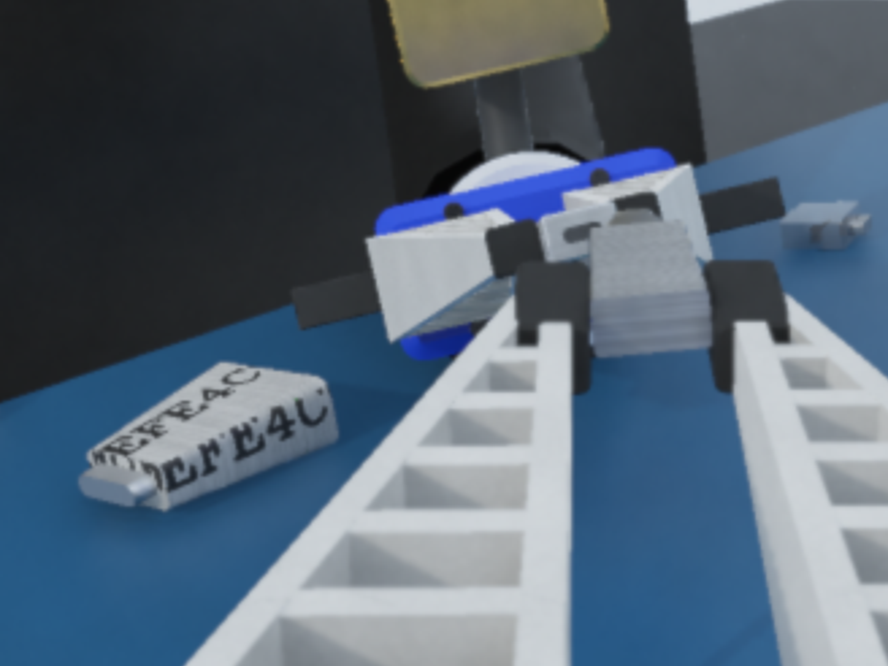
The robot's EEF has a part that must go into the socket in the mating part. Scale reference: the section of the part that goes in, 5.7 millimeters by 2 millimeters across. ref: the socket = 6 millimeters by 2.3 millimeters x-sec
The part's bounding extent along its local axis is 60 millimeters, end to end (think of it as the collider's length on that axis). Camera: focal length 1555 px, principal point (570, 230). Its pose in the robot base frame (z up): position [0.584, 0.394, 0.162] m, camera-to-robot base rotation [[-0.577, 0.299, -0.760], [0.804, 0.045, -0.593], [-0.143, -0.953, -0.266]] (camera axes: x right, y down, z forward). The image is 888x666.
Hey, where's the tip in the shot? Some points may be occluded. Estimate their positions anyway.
(632, 216)
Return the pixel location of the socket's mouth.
(583, 232)
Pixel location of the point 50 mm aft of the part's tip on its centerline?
(647, 300)
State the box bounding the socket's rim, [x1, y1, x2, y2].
[562, 221, 603, 243]
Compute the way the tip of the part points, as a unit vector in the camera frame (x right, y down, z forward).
[0.01, -0.19, 0.98]
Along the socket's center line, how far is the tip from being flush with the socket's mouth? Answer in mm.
Unclear from nearly end-on: about 0 to 17 mm. A side view would settle it.
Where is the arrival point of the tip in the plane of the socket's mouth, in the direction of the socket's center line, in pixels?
(628, 218)
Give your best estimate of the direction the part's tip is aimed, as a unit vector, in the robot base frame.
[-0.81, -0.58, -0.08]
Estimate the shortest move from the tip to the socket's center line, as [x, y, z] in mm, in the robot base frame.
[4.8, -4.9, -0.9]
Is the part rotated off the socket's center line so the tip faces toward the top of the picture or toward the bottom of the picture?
up
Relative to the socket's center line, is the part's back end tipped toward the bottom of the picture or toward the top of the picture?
down
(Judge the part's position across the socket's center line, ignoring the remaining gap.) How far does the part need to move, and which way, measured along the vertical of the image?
2.1 mm toward the bottom
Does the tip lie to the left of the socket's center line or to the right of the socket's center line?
right
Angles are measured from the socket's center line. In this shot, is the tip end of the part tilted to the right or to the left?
It's tilted to the right.
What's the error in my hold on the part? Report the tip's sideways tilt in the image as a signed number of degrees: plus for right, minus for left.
4°
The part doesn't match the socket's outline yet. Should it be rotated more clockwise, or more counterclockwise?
It should be rotated more counterclockwise.
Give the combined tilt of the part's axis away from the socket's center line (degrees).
14 deg
